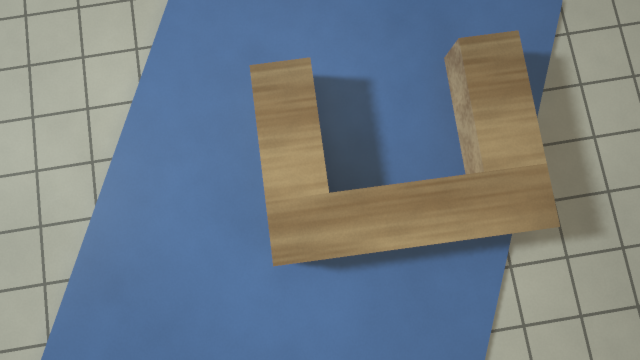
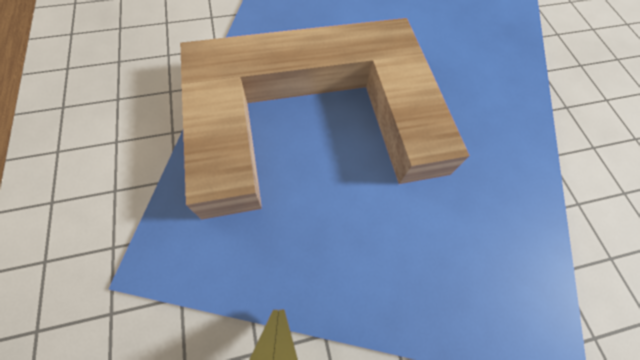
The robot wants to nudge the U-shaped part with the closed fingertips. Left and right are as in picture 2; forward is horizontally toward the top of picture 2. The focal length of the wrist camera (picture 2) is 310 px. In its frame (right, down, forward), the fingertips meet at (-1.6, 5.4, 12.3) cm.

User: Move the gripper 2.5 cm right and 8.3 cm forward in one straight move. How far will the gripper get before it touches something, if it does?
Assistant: All the way

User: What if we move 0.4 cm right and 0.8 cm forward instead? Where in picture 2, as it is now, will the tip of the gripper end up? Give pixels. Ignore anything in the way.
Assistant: (289, 292)
